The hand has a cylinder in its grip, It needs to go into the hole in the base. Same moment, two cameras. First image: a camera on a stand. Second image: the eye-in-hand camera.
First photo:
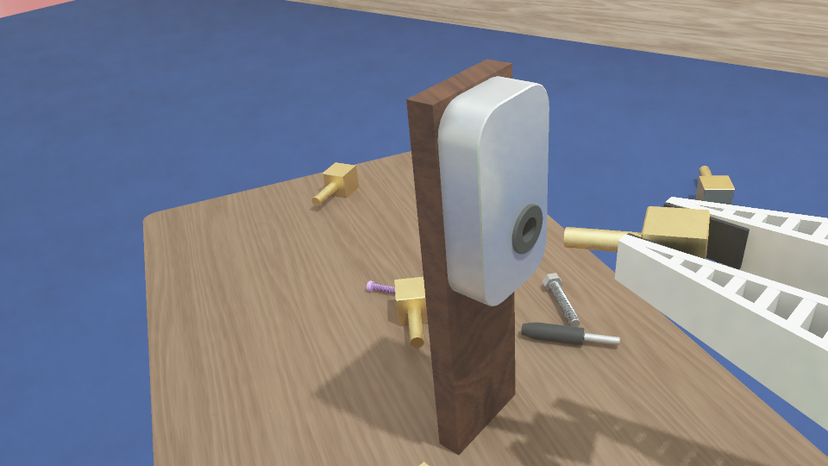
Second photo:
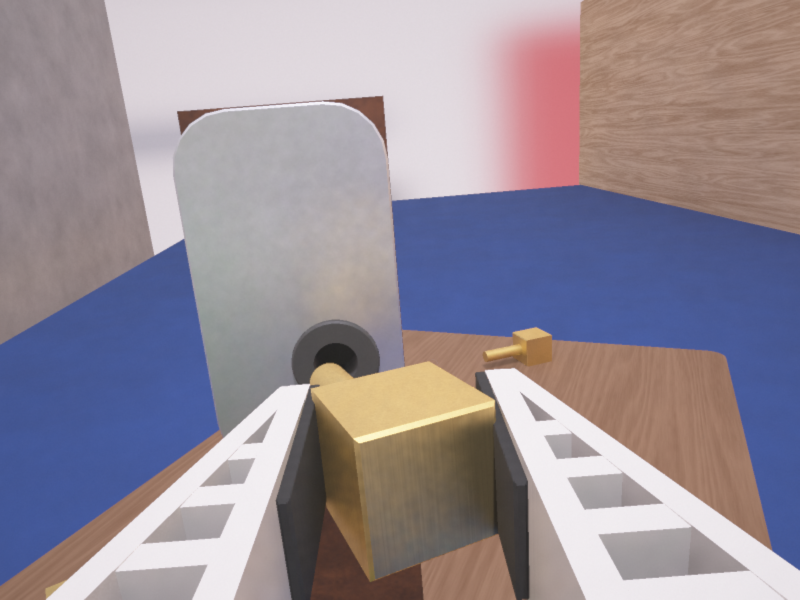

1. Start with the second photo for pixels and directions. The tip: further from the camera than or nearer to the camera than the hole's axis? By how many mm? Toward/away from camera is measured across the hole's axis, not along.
2.4 mm nearer
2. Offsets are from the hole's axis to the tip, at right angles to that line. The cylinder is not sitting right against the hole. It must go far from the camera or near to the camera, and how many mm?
Far from the camera, by 2.4 mm.
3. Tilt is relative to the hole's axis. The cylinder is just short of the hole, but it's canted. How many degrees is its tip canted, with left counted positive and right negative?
+18°
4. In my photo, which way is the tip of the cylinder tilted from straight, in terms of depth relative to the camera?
Away from the camera
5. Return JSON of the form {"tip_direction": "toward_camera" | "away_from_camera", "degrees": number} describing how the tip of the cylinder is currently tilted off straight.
{"tip_direction": "away_from_camera", "degrees": 6}
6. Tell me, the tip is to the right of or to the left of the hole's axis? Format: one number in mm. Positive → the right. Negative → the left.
-1.4
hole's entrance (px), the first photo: x=529, y=229
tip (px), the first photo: x=565, y=237
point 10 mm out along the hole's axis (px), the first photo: x=553, y=237
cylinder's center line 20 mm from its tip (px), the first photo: x=625, y=242
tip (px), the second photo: x=328, y=381
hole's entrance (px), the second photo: x=336, y=363
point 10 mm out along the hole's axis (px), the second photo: x=335, y=382
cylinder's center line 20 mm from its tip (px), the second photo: x=364, y=418
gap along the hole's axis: 15.2 mm
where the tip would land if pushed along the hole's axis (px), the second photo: x=330, y=352
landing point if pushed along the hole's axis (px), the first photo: x=528, y=224
